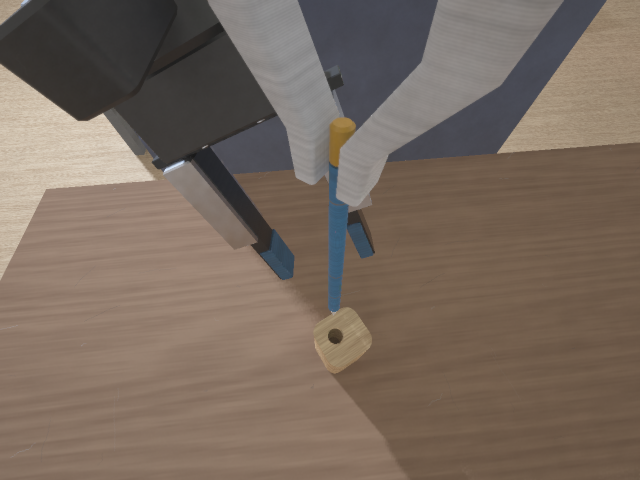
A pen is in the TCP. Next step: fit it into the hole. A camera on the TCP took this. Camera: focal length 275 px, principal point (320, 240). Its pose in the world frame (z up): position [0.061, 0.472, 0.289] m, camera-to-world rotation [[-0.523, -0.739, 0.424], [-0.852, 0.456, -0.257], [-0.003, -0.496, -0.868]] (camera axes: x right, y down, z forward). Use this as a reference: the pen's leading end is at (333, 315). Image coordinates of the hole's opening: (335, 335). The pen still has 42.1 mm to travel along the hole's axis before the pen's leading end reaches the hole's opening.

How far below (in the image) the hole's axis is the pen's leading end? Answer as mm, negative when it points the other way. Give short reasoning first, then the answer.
Leading end at (333, 315), hole at (335, 335)
Gap along the axis ≈ 42.1 mm
Pushed straight in, it lands at (331, 328)
Its miss has a component of 7.1 px up in the image
Scale that way ≈ 1.3 px/mm
Offset = 7.1 / 1.3 = 5.5 mm
Answer: -5.5

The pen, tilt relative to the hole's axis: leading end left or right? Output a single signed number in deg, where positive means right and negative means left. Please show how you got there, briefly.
Leading end at (333, 315)
50 mm back along its center line: (335, 276)
If it were straight, that would be at (337, 289)
The difference has a component of 1.5 px left
At about 1.94 px/mm, that's 1.5 / 1.94 = 0.8 mm
Its upper end leans asin(0.8 / 50) = 1° that way, so its leading end points right
Answer: 1

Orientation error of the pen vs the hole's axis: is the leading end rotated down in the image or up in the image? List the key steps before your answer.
Leading end at (333, 315)
50 mm back along its center line: (335, 276)
If it were straight, that would be at (337, 289)
The difference has a component of 13.5 px up in the image
At about 1.84 px/mm, that's 13.5 / 1.84 = 7.3 mm
Its upper end leans asin(7.3 / 50) = 8° that way, so its leading end points down in the image
Answer: Down

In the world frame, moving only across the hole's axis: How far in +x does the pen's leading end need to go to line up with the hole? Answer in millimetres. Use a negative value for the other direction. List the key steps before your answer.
Move right ≈ 3.1 mm, along [-0.52, -0.85, 0.00]
Move down in the image ≈ 5.4 mm, along [-0.85, 0.52, 0.00]
x: 3.1 × -0.52 + 5.4 × -0.85 = -6.2 mm
Answer: -6.2

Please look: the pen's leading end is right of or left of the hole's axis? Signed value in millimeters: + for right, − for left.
-3.1

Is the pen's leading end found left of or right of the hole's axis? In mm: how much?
Left, 3.1 mm

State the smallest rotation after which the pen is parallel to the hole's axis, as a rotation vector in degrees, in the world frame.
[-4, -8, 0]

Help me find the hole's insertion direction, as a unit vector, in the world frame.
[0.00, 0.00, -1.00]
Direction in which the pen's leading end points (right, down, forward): [0.02, 0.62, 0.79]
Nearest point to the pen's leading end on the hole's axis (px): (338, 323)
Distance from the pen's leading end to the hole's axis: 6.3 mm
